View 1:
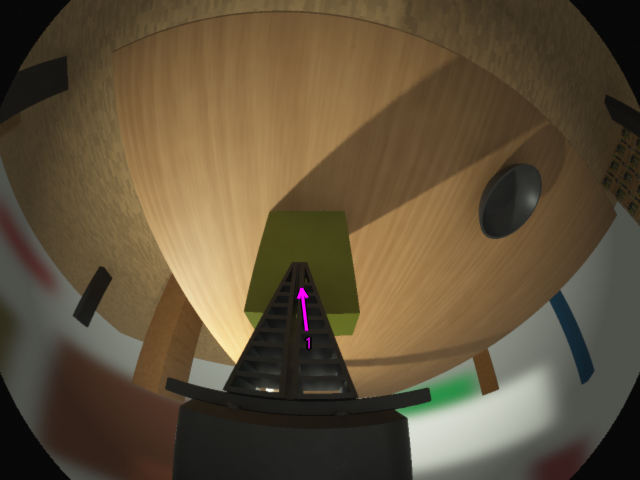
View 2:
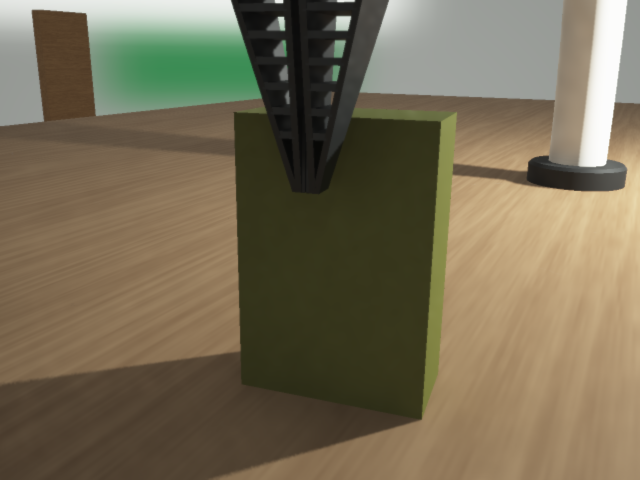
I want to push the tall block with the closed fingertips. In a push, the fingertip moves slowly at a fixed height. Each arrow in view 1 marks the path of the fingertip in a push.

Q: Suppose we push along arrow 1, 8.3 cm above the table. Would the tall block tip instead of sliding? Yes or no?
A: Yes

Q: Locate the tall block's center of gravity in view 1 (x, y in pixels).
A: (305, 266)
